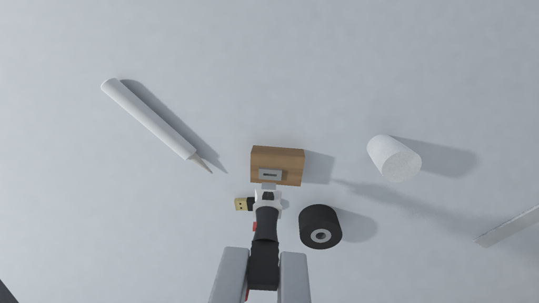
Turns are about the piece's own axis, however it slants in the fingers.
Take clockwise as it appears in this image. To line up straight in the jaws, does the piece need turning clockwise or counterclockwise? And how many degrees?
0°
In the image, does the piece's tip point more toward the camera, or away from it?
away
